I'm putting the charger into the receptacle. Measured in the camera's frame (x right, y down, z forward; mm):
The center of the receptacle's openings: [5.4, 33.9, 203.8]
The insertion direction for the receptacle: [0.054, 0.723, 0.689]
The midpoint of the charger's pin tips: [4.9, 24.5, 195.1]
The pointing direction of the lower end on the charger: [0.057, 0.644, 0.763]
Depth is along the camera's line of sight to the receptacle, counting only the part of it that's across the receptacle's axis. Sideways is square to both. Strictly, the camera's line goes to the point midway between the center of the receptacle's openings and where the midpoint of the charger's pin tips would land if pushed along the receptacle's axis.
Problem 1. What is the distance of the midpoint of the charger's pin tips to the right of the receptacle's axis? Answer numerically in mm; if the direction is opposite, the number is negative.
0

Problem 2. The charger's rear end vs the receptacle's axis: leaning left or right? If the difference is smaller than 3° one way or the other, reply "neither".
neither

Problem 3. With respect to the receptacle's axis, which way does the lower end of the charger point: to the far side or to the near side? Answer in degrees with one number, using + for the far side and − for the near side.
6
